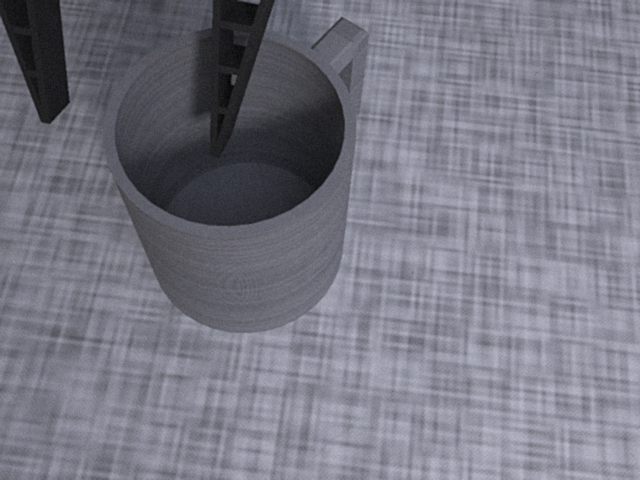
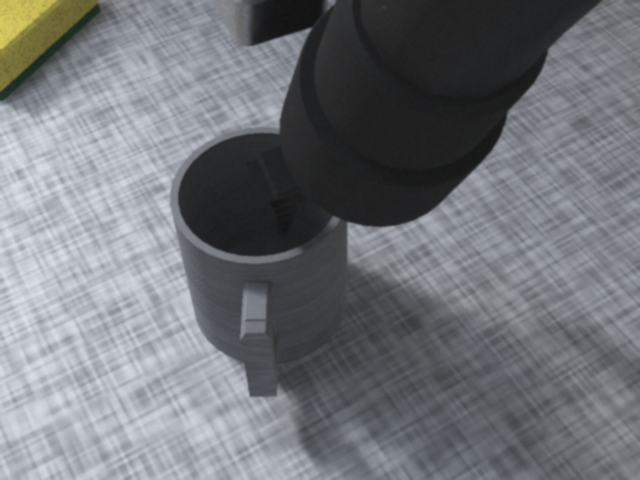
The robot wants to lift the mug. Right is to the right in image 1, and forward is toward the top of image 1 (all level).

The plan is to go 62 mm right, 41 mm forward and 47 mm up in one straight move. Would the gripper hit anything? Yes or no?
Yes
